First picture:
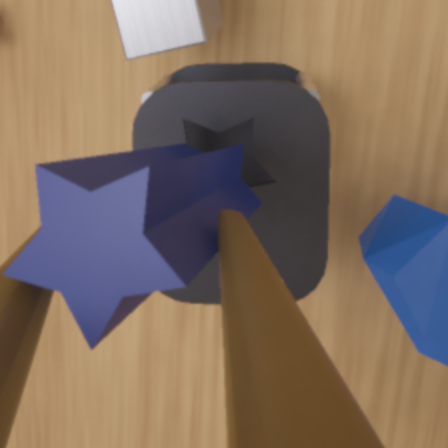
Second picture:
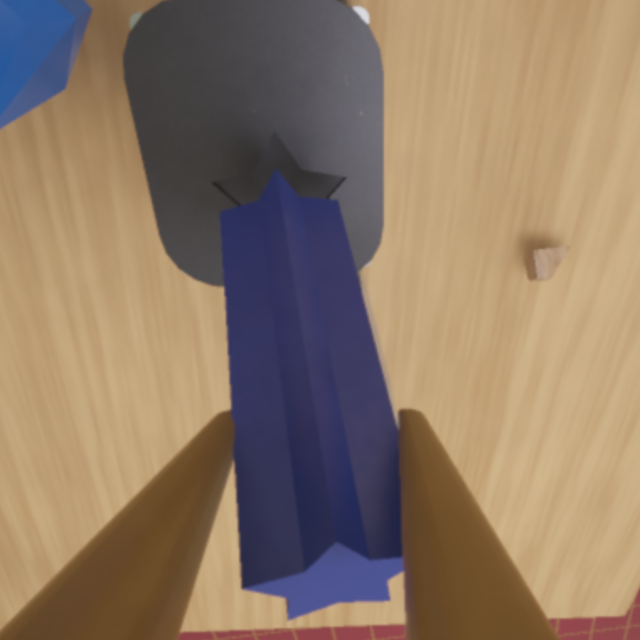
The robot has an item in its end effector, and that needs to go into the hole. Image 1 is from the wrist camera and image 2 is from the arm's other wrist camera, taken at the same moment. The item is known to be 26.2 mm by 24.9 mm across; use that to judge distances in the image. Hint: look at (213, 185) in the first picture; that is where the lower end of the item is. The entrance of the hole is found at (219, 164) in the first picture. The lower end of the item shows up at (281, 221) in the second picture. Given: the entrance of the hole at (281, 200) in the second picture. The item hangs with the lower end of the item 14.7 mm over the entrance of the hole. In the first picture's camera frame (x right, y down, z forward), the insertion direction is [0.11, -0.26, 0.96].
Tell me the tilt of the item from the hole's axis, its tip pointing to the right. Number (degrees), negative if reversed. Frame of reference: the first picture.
+9
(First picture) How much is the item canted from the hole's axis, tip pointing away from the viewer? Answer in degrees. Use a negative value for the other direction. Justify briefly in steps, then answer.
Tip at (213, 185)
50 mm back along its center line: (161, 212)
If it were straight, that would be at (191, 271)
The difference has a component of 45.6 px toward the viewer
At about 4.89 px/mm, that's 45.6 / 4.89 = 9.3 mm
Its back end leans asin(9.3 / 50) = 11° that way, so its tip points away from the viewer
Final answer: +11
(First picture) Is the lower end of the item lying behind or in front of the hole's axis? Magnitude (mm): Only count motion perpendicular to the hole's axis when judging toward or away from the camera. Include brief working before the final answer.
The first picture: tip at (213, 185), hole at (219, 164)
The second picture: tip at (281, 221), hole at (281, 200)
Let g be the gap along the axis, d the offset away from the first picture's camera, and s the offset to the right in the first picture
s ≈ -0.2 mm
In the first picture it looks 5.8 mm out along the axis: 0.3 g + 0.95 d = 5.8
In the second picture it looks 4.5 mm out along the axis: 0.4 g - 0.91 d - 0.08 s = 4.5
Solving: g = 14.6 mm, d = 1.5 mm
Final answer: 1.5 mm behind
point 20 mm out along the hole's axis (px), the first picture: (213, 187)
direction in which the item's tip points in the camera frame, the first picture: [0.23, -0.04, 0.97]
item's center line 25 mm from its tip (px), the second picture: (293, 297)
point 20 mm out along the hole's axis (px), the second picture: (278, 237)
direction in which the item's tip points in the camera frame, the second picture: [-0.19, -0.73, 0.65]
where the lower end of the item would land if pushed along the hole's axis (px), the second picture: (283, 195)
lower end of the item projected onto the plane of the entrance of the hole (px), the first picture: (217, 169)
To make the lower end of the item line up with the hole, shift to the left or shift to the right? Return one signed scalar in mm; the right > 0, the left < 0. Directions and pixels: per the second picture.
-0.4
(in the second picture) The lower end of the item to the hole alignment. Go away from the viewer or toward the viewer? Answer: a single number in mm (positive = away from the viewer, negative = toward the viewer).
+1.5
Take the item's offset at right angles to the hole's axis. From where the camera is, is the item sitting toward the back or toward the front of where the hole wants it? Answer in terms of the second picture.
front
